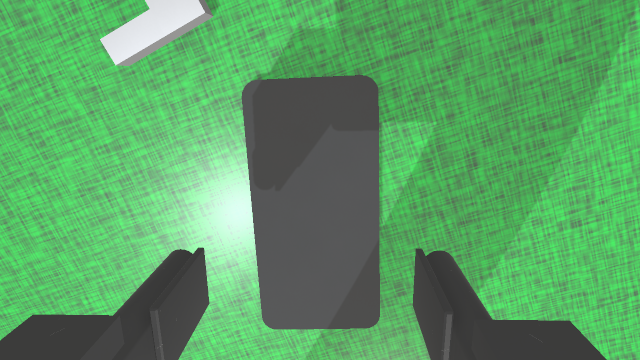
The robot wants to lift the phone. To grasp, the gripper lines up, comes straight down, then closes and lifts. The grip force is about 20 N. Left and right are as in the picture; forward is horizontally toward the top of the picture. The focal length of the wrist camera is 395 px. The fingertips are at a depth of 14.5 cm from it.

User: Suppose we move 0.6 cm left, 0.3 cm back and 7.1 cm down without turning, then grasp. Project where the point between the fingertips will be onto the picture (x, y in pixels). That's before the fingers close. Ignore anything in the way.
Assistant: (306, 216)

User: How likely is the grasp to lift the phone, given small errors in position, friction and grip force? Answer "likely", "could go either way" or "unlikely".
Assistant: could go either way

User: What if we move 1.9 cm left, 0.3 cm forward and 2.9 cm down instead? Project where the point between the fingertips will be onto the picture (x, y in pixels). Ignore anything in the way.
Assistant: (269, 236)

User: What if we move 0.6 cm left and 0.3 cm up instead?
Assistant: (291, 279)
